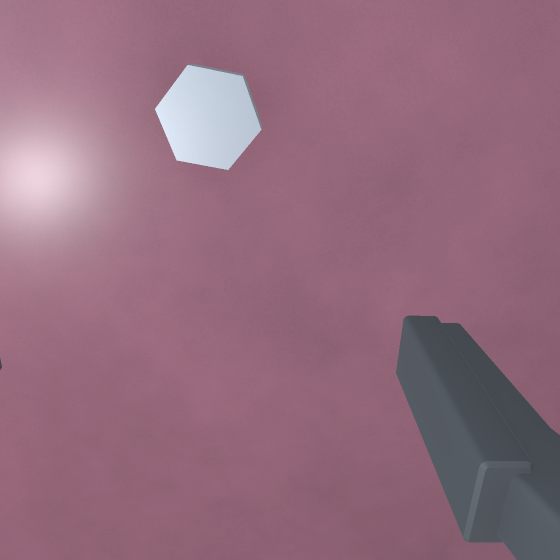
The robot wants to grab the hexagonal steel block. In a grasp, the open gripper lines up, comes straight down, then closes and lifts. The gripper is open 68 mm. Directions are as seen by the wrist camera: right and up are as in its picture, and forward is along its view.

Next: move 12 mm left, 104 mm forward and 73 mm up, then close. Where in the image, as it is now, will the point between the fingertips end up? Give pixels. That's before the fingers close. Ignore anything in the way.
(212, 110)

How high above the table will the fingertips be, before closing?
7 mm

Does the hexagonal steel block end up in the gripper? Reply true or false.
true
